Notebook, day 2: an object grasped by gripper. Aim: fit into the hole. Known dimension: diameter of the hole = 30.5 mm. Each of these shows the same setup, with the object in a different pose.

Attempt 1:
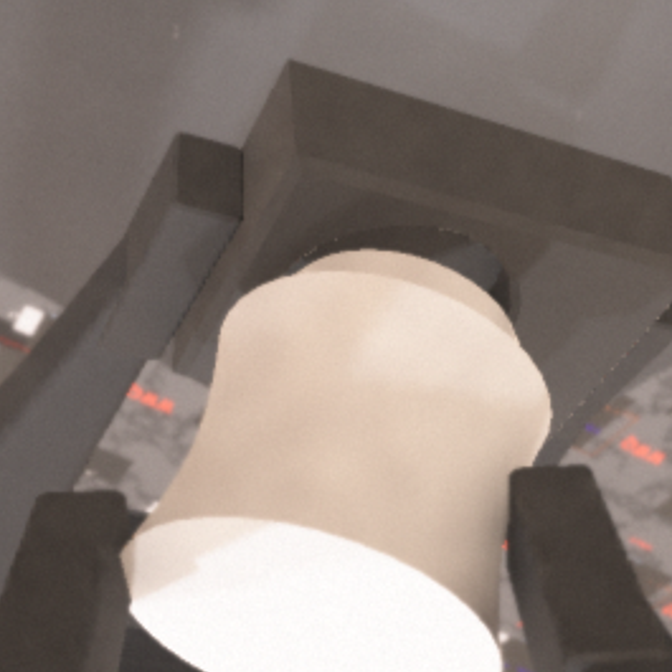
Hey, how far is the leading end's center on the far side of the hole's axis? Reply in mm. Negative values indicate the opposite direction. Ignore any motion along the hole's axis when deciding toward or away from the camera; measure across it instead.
-6.6
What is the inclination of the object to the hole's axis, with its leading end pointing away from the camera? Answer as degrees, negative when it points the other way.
1
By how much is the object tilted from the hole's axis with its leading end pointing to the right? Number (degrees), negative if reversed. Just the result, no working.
20

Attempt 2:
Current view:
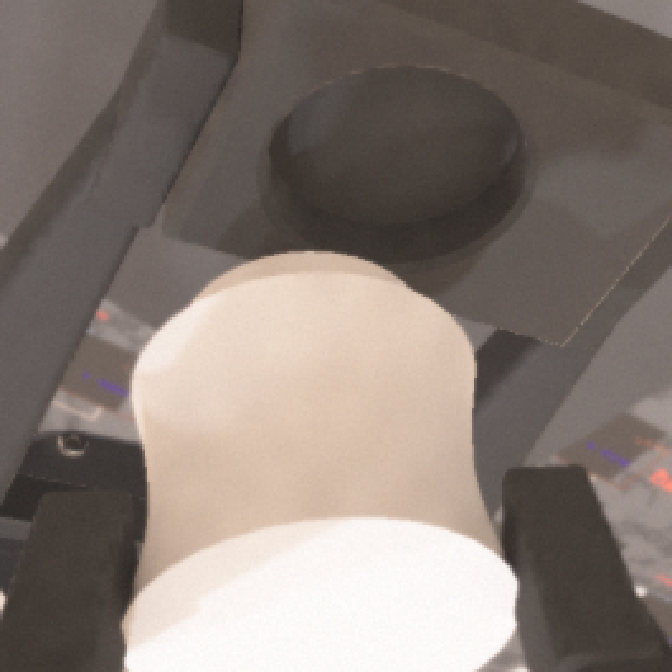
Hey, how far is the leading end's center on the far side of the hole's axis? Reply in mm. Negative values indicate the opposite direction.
14.9
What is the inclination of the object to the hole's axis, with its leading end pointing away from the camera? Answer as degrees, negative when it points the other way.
0
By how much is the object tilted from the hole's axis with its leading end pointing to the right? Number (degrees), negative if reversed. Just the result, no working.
-2
